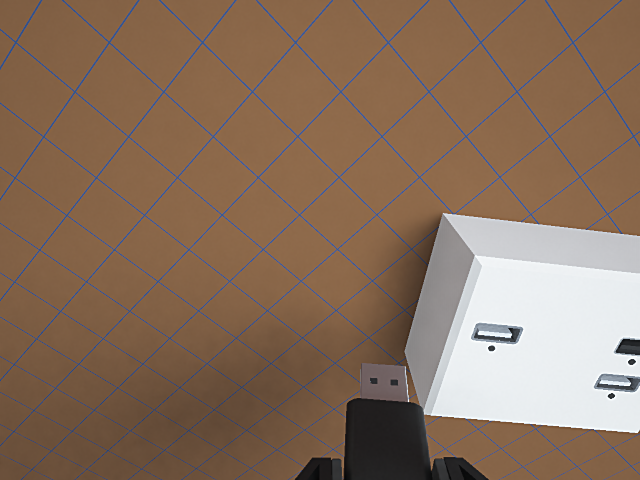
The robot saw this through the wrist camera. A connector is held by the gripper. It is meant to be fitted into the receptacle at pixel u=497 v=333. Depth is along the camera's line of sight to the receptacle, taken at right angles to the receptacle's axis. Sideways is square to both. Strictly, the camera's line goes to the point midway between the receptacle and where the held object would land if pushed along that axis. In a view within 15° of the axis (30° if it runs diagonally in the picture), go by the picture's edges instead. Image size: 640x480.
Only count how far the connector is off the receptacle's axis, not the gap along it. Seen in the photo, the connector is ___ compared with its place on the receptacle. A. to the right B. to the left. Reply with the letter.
B

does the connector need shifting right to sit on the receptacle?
yes
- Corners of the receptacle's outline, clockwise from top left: [478, 324], [520, 328], [515, 342], [473, 338]
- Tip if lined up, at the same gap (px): [505, 346]

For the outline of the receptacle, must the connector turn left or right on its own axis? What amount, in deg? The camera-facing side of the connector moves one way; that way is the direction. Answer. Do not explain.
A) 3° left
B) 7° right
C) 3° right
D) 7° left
B

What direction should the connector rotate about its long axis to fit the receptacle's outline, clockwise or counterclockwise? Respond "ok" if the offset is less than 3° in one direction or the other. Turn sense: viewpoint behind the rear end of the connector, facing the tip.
Clockwise

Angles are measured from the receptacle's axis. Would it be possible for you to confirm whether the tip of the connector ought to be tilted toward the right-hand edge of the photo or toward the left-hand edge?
It ought to be tilted toward the left-hand edge.

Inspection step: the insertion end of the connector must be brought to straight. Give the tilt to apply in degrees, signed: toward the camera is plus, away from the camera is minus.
-6°

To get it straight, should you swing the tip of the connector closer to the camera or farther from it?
farther
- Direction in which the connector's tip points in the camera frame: [0.09, -0.56, 0.82]
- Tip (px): [382, 369]
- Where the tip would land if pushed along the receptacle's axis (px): [379, 355]

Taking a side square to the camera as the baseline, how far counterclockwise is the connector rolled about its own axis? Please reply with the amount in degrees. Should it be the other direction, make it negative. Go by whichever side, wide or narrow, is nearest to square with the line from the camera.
-6
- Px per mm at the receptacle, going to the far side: 2.7
